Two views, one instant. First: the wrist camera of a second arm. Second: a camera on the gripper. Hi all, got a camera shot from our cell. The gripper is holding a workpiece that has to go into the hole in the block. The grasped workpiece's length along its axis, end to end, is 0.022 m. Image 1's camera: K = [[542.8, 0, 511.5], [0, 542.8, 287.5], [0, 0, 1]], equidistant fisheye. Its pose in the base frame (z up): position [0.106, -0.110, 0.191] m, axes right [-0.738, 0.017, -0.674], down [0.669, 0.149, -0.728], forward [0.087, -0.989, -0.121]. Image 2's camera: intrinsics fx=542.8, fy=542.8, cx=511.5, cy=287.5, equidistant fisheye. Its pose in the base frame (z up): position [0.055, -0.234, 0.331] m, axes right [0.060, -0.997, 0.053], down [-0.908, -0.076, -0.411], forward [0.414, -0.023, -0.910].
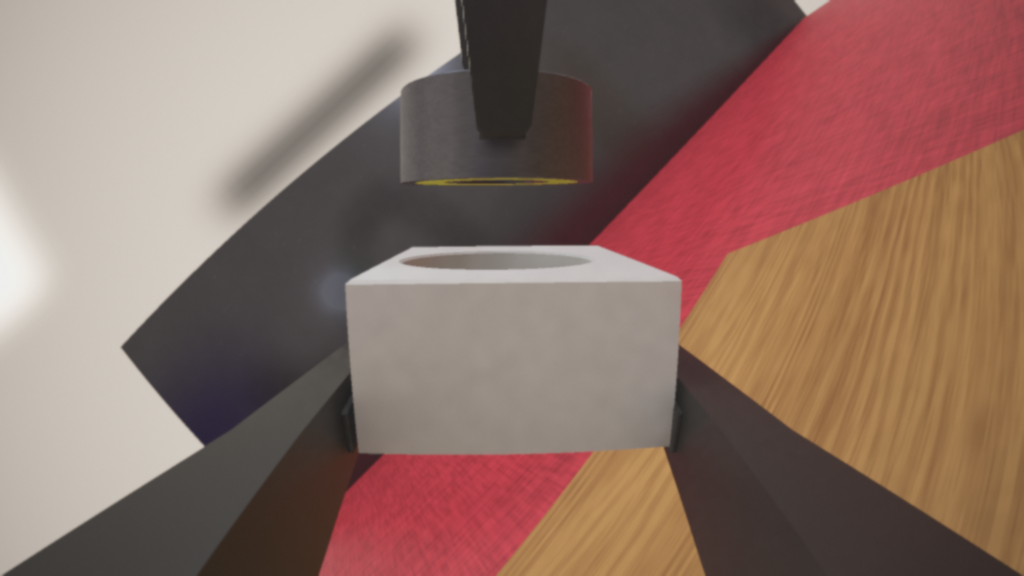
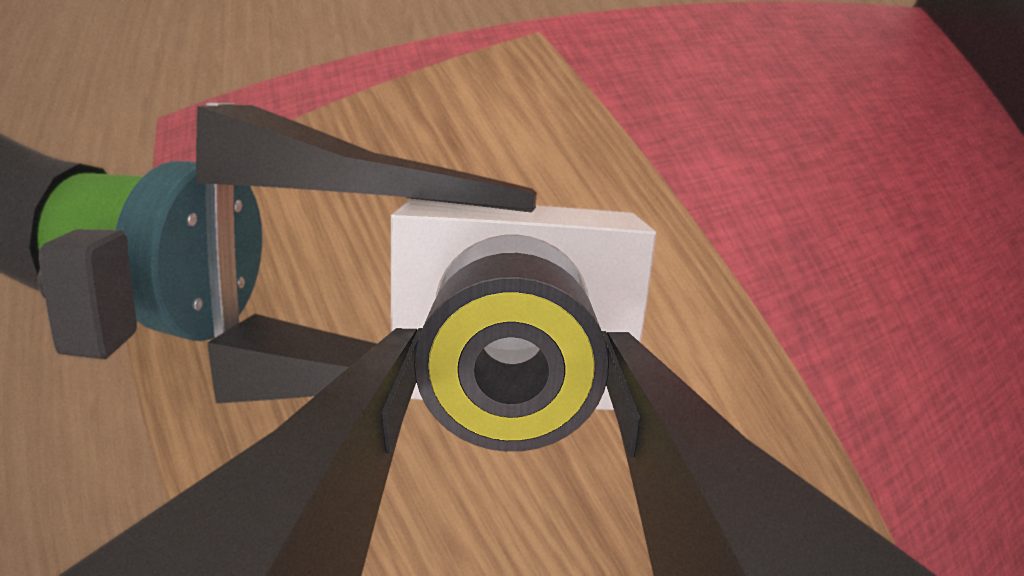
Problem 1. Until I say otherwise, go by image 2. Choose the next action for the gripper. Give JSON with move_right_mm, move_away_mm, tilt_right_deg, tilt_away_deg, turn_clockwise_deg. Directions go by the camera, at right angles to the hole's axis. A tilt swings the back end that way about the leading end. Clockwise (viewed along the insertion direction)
{"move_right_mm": 0.0, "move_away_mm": -0.1, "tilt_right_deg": 0, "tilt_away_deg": 0, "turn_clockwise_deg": 0}
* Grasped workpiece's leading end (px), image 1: [496, 182]
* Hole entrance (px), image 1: [496, 258]
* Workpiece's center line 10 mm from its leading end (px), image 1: [496, 139]
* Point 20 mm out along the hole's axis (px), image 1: [496, 174]
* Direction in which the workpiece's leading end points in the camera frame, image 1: [0.01, 0.99, 0.15]
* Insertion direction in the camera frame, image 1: [0.01, 0.99, 0.15]
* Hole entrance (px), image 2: [512, 311]
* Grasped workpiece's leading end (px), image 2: [512, 334]
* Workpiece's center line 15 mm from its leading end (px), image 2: [511, 359]
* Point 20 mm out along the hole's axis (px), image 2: [512, 337]
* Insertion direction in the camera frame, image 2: [0.00, -0.30, 0.95]
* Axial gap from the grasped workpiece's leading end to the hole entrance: 18 mm
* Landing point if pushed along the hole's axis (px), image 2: [512, 311]
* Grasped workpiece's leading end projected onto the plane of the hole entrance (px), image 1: [497, 258]
